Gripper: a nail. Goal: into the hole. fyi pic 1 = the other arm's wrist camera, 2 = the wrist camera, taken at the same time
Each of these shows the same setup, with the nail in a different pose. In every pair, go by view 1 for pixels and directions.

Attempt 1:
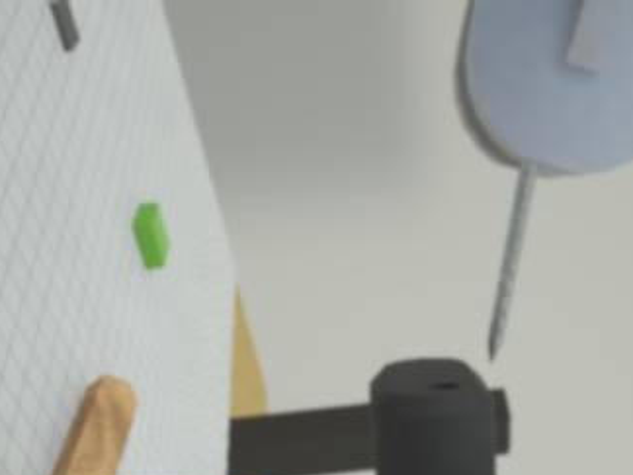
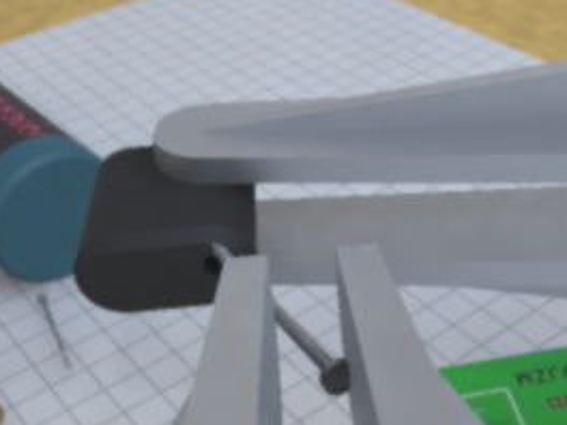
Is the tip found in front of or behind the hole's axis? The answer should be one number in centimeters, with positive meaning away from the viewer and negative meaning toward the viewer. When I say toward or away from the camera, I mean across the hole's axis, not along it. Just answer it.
0.02

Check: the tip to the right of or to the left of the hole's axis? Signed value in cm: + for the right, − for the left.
0.57

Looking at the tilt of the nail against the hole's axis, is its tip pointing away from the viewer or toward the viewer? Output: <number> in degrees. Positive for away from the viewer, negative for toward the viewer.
22

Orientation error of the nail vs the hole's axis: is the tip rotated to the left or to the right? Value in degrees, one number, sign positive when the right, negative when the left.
-11

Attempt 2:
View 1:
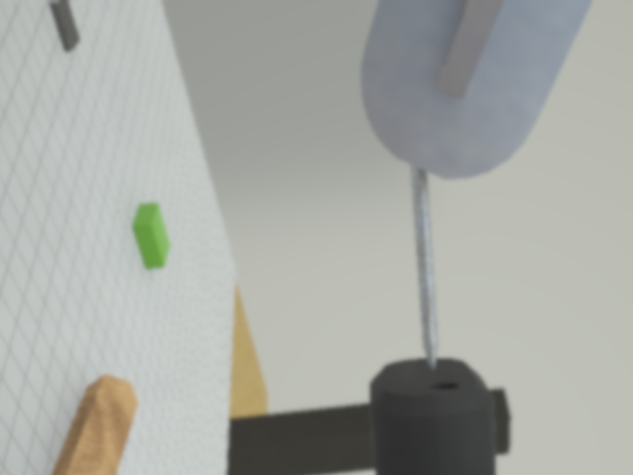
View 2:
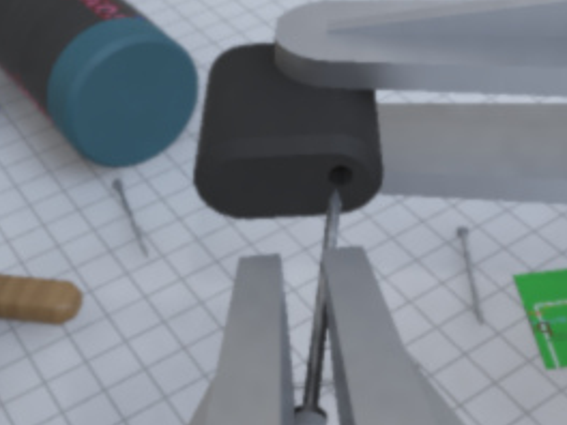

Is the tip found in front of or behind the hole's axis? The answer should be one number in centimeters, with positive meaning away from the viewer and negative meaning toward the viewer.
0.07

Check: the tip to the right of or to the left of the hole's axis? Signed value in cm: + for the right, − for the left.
-0.12

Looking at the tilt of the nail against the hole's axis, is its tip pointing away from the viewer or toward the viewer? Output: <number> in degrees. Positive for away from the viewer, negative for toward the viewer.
-6

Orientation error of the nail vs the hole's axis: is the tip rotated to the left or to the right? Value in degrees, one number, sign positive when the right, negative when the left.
1
